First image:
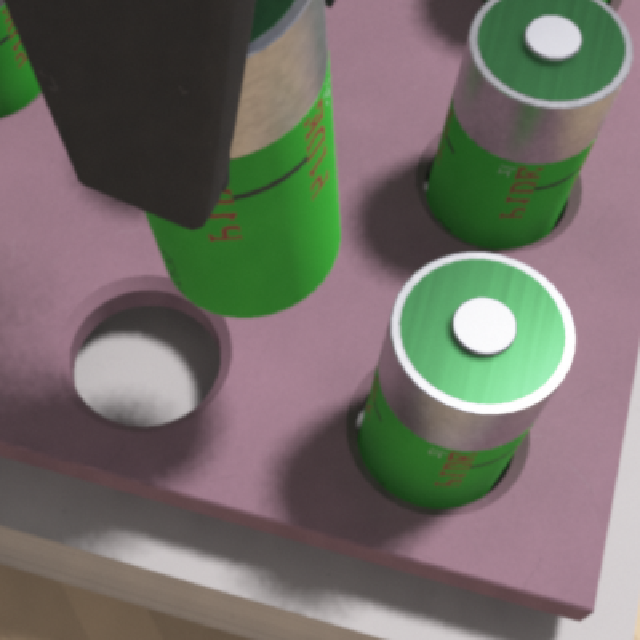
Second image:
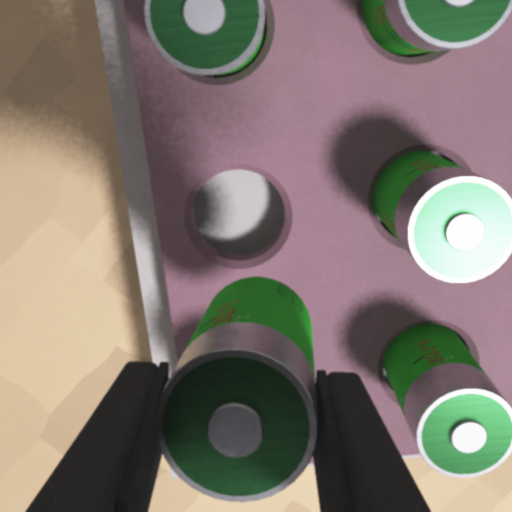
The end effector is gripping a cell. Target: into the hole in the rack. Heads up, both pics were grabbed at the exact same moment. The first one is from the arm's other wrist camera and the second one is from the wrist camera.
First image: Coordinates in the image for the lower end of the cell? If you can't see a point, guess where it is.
x=250, y=239
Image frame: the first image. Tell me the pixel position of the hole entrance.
x=144, y=351
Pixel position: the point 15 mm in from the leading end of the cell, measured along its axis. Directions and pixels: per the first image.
x=237, y=178
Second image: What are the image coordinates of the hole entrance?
x=238, y=217
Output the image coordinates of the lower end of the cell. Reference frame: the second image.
x=257, y=329
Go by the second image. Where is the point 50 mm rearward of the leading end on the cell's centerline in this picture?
x=235, y=427
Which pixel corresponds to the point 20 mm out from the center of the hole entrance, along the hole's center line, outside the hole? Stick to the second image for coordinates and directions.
x=235, y=235
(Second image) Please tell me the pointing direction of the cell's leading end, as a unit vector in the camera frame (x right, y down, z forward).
[0.07, -0.14, 0.99]
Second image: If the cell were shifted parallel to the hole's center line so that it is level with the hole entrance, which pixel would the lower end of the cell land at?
x=257, y=276
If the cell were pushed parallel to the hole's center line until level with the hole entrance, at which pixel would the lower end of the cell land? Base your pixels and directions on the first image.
x=249, y=359
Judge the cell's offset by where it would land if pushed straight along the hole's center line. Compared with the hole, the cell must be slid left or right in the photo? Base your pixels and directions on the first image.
Left
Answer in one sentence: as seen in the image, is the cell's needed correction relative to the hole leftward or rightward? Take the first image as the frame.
Its needed correction is leftward.
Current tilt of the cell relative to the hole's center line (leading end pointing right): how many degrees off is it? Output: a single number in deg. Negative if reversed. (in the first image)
7
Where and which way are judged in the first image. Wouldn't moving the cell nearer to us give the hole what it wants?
No
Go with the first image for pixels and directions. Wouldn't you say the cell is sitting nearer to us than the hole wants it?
Yes
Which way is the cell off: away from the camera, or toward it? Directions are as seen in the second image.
away
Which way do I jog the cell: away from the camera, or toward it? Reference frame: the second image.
toward
